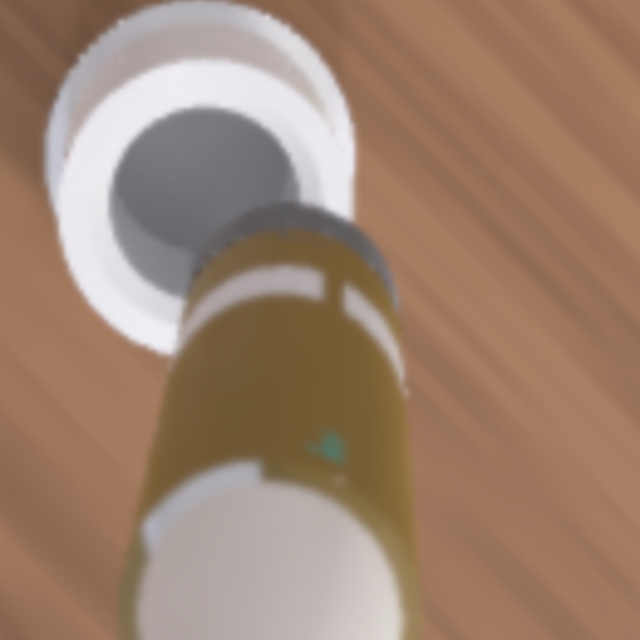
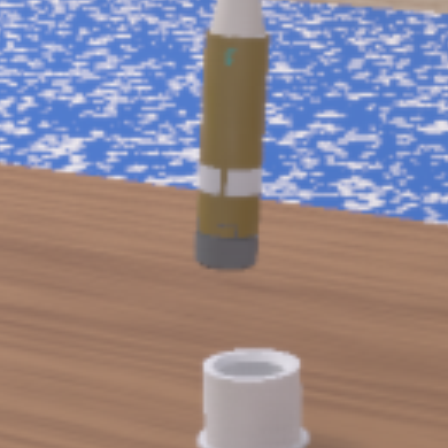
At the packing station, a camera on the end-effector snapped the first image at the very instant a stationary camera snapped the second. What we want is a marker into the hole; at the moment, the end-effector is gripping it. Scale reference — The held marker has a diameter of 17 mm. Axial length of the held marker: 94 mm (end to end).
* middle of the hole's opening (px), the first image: [205, 209]
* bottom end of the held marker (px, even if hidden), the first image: [292, 306]
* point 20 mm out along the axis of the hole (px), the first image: [211, 266]
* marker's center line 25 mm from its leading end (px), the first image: [285, 405]
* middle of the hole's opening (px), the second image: [251, 364]
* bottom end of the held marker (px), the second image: [225, 263]
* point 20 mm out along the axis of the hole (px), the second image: [249, 295]
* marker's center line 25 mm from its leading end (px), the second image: [230, 172]
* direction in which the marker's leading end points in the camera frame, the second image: [-0.07, 0.94, 0.33]
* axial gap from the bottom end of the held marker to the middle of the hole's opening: 29.3 mm
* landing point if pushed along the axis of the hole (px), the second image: [228, 365]
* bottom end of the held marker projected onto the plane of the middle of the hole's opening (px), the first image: [273, 217]
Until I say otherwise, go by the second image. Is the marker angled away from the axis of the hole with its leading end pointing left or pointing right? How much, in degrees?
left, 5°
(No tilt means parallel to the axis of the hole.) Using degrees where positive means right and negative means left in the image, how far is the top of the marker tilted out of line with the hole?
5°
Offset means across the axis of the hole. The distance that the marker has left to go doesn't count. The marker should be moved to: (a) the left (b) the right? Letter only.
b
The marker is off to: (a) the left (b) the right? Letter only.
a
